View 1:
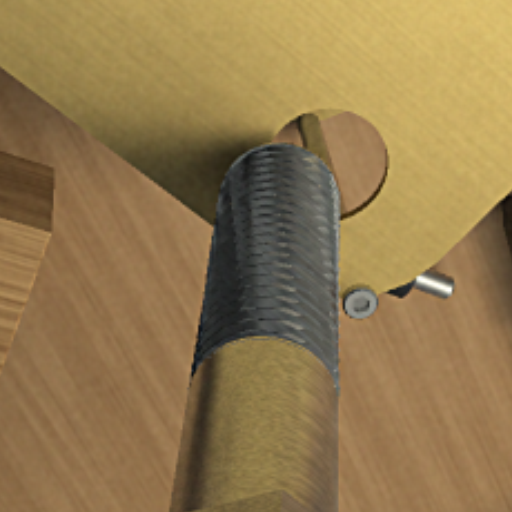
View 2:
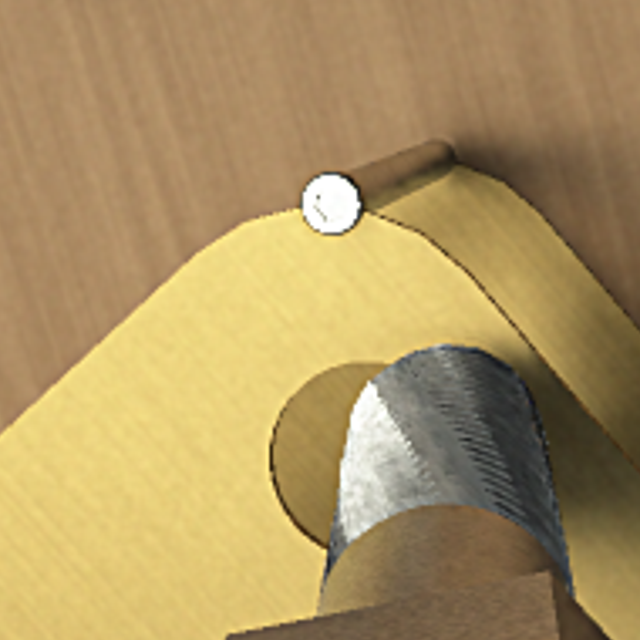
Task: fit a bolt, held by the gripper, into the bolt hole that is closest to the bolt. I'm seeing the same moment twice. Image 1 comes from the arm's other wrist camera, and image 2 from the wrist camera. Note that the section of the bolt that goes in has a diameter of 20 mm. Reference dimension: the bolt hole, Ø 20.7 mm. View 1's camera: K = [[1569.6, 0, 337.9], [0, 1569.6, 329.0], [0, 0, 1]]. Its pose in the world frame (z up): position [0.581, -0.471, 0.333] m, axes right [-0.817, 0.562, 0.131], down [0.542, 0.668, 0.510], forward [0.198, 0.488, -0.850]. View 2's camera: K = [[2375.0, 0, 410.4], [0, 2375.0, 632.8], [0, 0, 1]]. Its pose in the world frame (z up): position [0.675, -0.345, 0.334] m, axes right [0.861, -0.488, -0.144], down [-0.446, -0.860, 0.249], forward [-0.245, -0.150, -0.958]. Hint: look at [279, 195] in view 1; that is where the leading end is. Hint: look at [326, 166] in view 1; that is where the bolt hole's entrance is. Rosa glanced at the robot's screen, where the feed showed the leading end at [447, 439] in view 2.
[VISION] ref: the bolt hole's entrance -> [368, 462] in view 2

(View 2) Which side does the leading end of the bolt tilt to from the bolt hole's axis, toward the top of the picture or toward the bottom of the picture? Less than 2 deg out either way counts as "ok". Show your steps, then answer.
Leading end at [447, 439]
50 mm back along its center line: [446, 575]
If it were straight, that would be at [366, 546]
The difference has a component of 27.7 px toward the bottom of the picture
At about 12.17 px/mm, that's 27.7 / 12.17 = 2.3 mm
Its rear end leans asin(2.3 / 50) = 3° that way, so its leading end points toward the top of the picture
So: Up
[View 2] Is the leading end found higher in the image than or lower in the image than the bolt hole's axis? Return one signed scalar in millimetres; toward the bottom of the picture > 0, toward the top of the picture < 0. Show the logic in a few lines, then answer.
Leading end at [447, 439], bolt hole at [368, 462]
Gap along the axis ≈ 2.2 mm
Pushed straight in, it lands at [450, 435]
Its miss has a component of 28.5 px toward the top of the picture
Scale that way ≈ 9.72 px/mm
Offset = 28.5 / 9.72 = 2.9 mm
So: -2.9
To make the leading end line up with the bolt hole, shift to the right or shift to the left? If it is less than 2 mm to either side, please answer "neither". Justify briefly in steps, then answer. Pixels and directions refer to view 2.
Leading end at [447, 439], bolt hole at [368, 462]
Gap along the axis ≈ 2.2 mm
Pushed straight in, it lands at [450, 435]
Its miss has a component of 81.5 px to the right
Scale that way ≈ 9.74 px/mm
Offset = 81.5 / 9.74 = 8.4 mm
So: Left
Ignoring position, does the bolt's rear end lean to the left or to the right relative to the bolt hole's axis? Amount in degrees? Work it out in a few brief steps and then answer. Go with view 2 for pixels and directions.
Leading end at [447, 439]
50 mm back along its center line: [446, 575]
If it were straight, that would be at [366, 546]
The difference has a component of 78.9 px to the right
At about 12.35 px/mm, that's 78.9 / 12.35 = 6.4 mm
Its rear end leans asin(6.4 / 50) = 7° that way, so its leading end points to the left
So: 7 deg right
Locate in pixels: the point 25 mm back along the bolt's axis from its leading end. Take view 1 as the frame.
[274, 263]
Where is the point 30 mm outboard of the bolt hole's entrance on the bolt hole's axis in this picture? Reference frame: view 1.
[351, 251]
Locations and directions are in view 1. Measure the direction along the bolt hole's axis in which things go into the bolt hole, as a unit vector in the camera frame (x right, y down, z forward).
[-0.13, -0.51, 0.85]
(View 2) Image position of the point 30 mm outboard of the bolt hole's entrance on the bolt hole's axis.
[314, 522]
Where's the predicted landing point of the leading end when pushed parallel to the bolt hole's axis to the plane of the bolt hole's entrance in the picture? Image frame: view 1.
[278, 189]
